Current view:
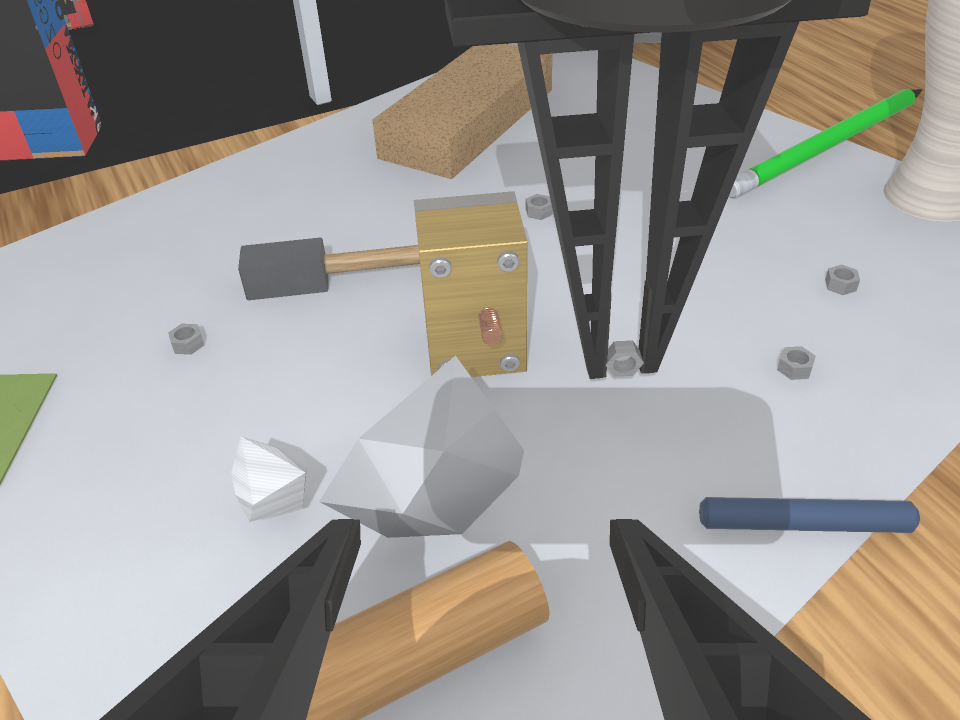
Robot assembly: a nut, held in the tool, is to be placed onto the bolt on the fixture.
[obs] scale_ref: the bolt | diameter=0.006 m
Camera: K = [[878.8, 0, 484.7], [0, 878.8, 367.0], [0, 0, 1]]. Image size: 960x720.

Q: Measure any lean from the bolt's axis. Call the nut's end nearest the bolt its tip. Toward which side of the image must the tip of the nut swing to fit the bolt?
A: Left

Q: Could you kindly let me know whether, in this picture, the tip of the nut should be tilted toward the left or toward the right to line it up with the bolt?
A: The tip should be tilted toward the left.

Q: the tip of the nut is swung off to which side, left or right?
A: right

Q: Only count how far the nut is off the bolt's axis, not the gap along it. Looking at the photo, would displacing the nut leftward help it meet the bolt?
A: Yes

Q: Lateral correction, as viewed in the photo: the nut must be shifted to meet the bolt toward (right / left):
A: Left

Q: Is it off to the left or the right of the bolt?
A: right

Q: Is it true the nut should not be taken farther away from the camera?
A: Yes

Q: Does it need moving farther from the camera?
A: No.
